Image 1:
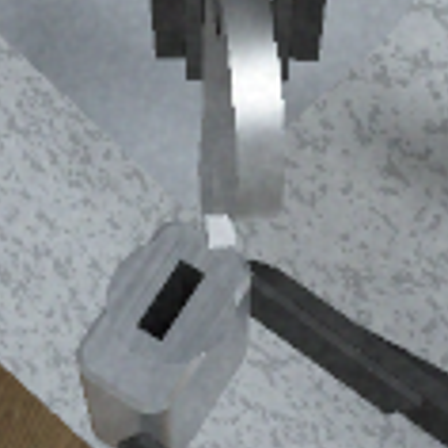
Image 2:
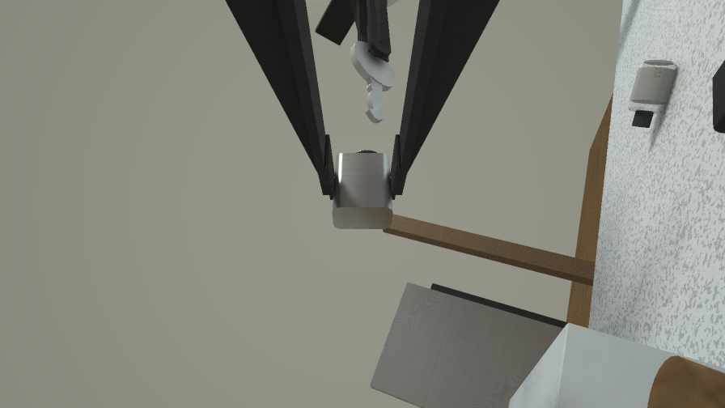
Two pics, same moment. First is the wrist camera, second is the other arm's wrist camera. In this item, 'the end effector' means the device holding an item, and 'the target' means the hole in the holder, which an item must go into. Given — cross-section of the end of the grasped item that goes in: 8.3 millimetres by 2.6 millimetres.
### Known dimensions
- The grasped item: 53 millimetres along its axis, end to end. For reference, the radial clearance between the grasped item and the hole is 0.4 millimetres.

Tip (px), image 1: (215, 217)
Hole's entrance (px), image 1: (170, 300)
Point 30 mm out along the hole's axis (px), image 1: (164, 201)
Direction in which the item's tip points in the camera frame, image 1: [-0.07, 0.40, 0.91]
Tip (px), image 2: (374, 120)
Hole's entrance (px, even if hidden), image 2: (366, 163)
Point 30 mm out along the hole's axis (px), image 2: (366, 116)
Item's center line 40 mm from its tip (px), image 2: (373, 65)
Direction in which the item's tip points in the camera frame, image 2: [0.00, 0.79, -0.62]
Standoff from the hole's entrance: 22.8 mm
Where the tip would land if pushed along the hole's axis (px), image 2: (375, 157)
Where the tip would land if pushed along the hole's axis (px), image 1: (215, 290)
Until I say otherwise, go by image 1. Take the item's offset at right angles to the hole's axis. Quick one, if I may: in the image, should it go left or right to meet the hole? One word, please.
left
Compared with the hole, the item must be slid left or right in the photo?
Left
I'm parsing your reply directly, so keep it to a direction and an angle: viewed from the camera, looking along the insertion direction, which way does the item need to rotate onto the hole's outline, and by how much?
clockwise 41°
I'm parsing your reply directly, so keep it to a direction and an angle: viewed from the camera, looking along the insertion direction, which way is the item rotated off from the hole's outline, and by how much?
counterclockwise 41°
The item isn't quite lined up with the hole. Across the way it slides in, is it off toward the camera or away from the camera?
away
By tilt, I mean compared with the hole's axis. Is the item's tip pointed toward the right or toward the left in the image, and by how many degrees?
Toward the left, 2°
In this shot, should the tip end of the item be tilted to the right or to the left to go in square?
It should be tilted to the right.
